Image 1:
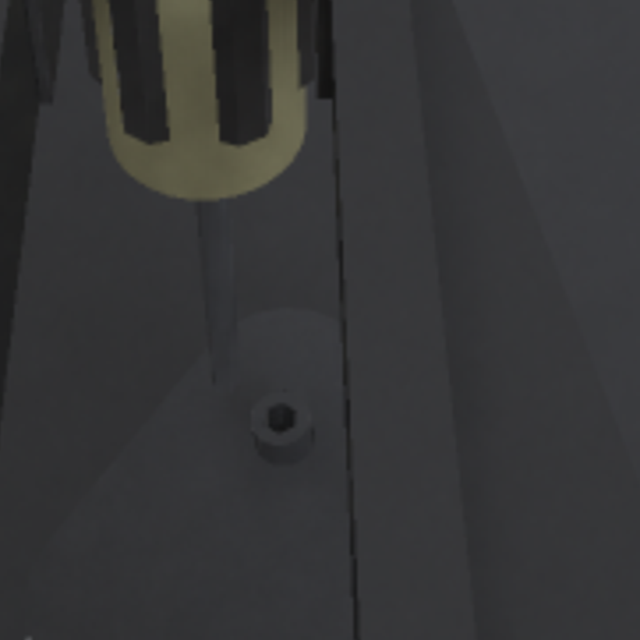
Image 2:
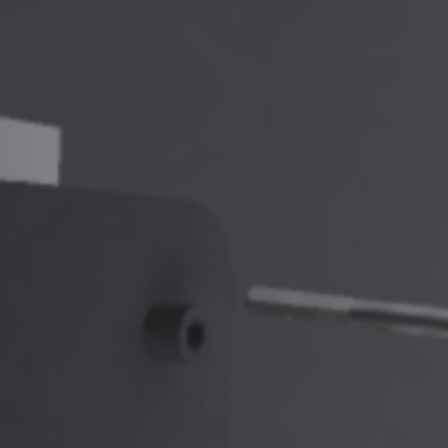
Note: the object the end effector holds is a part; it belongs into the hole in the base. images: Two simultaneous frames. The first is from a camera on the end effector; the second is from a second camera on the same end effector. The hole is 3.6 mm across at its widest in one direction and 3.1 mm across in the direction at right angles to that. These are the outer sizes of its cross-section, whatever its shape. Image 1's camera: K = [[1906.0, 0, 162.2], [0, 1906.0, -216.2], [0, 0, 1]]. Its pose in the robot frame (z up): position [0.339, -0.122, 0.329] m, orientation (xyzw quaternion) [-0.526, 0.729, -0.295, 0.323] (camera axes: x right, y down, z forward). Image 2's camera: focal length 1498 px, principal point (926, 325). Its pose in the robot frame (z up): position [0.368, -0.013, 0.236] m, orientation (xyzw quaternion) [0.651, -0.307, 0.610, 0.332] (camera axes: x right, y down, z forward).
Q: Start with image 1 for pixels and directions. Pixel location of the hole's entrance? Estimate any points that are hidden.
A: (280, 418)
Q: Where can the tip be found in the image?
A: (226, 380)
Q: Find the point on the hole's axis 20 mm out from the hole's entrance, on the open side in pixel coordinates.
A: (254, 299)
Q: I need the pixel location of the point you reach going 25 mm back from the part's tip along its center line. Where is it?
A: (213, 217)
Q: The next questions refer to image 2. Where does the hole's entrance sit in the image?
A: (195, 335)
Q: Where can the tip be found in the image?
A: (251, 299)
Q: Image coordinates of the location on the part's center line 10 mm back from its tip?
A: (354, 311)
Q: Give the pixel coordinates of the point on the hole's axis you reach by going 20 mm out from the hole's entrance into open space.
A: (393, 346)
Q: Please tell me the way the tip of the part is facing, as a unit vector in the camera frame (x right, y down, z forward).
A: [-0.99, -0.12, -0.04]
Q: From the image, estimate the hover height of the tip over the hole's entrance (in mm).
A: 6.6
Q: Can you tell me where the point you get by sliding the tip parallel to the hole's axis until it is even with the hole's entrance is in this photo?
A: (184, 296)
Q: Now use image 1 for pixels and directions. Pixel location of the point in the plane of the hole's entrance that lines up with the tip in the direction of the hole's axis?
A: (235, 417)
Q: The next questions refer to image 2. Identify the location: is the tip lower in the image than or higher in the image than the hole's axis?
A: Higher
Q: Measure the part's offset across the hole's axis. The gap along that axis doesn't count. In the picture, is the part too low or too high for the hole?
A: It's too high in the picture.
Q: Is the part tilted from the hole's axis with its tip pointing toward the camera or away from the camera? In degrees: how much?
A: 5 degrees toward
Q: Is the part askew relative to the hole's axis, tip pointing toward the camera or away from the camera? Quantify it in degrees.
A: 5 degrees toward
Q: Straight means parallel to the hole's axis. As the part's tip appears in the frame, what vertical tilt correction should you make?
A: Tip tilted down
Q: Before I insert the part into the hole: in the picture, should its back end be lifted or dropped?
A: Lifted
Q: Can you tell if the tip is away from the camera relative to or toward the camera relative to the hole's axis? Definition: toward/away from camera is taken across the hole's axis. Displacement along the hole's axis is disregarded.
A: Toward
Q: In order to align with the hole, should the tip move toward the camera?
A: No
